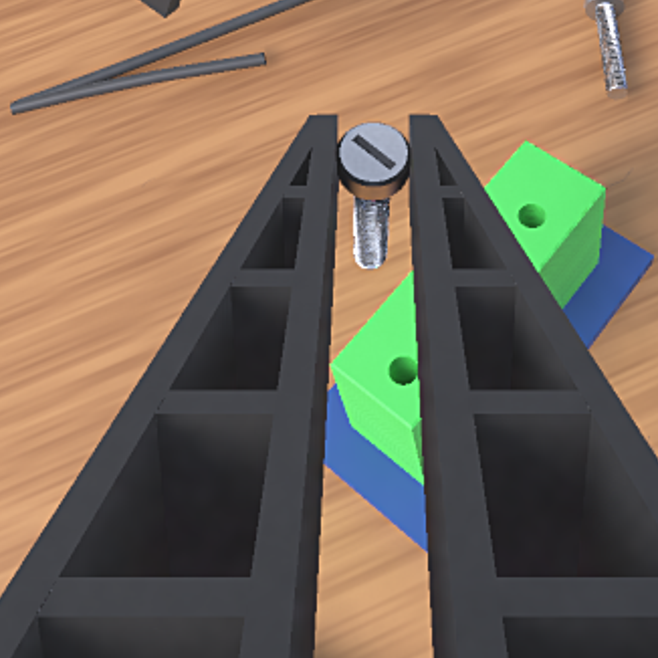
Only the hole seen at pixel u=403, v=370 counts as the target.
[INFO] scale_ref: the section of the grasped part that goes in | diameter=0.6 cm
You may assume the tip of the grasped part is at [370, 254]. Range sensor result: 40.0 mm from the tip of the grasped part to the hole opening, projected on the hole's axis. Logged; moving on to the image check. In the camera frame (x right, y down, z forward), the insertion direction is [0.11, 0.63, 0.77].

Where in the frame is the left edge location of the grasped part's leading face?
[354, 257]

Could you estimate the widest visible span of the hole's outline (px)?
31 px

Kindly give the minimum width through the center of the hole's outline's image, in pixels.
29 px

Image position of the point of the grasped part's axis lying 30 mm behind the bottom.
[373, 171]

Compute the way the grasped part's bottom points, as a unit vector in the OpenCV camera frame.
[-0.02, 0.59, 0.81]

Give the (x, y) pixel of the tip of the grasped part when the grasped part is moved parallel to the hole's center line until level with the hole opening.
[392, 348]

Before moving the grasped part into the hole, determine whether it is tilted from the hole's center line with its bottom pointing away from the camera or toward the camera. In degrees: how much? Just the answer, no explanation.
away, 5 degrees

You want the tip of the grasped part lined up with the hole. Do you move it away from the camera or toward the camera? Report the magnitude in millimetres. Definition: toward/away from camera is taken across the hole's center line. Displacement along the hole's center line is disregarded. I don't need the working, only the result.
toward, 5.3 mm

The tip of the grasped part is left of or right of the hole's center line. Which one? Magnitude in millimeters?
left, 1.2 mm

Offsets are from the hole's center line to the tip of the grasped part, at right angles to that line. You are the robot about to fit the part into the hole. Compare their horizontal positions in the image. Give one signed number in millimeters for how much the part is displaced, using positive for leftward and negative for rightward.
+1.2 mm
